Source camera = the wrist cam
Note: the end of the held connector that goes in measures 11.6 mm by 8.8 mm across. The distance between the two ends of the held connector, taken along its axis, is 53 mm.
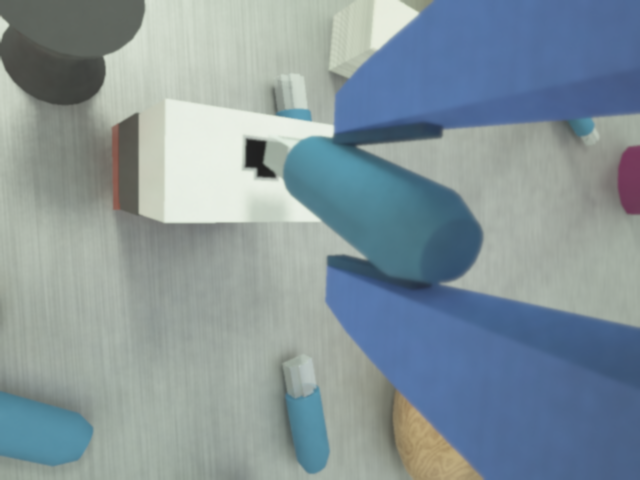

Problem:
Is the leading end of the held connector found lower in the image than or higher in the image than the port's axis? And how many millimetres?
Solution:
Higher, 0.4 mm
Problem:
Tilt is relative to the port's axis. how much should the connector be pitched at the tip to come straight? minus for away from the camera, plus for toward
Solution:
+8.3°
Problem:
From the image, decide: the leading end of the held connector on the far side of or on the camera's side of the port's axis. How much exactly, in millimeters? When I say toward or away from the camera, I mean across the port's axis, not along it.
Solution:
Camera's side, 1.5 mm
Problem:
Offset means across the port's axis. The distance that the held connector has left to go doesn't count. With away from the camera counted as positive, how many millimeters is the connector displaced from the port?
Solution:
-1.5 mm
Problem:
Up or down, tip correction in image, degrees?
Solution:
Down 16.0°
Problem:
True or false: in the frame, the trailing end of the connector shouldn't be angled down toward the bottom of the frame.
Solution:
True
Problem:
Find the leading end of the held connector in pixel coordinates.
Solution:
[289, 151]
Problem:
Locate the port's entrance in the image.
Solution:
[267, 155]
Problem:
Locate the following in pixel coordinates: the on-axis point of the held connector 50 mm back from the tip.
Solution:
[437, 243]
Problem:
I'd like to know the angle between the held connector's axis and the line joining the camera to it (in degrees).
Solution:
27.2 degrees
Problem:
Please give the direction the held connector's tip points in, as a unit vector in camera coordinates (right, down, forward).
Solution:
[-0.47, -0.39, 0.79]
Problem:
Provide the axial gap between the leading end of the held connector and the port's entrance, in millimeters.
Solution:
13.8 mm
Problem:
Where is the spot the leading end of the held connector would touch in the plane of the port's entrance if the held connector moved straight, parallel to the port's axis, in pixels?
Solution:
[261, 154]
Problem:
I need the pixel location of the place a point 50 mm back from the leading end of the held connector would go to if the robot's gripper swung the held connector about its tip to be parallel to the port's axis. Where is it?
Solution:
[483, 132]
